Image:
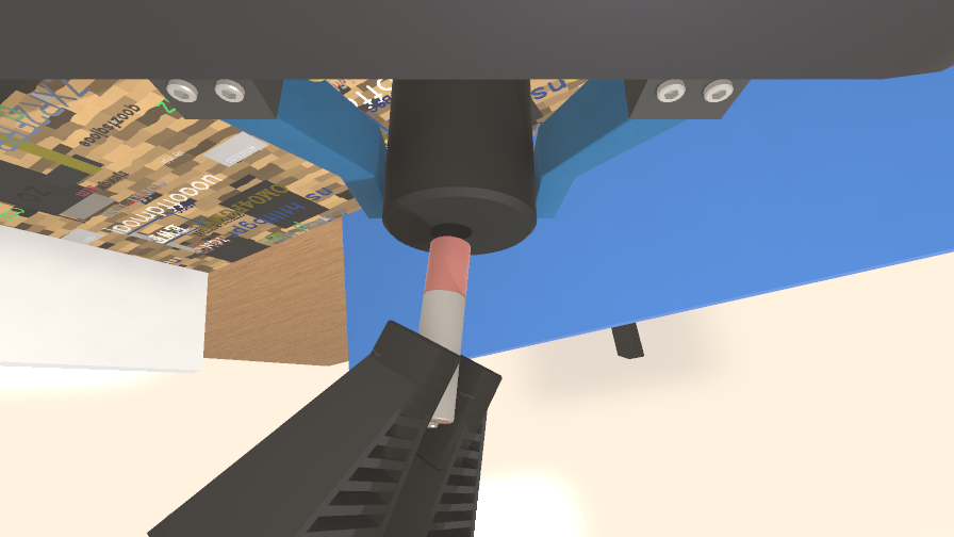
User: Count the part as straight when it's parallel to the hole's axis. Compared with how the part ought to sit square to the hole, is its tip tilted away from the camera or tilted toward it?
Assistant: Away from the camera
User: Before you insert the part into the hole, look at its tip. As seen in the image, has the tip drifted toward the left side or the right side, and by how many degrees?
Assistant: The right side, 5 degrees
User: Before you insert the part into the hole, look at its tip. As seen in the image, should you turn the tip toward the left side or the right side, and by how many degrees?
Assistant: The left side, 5 degrees
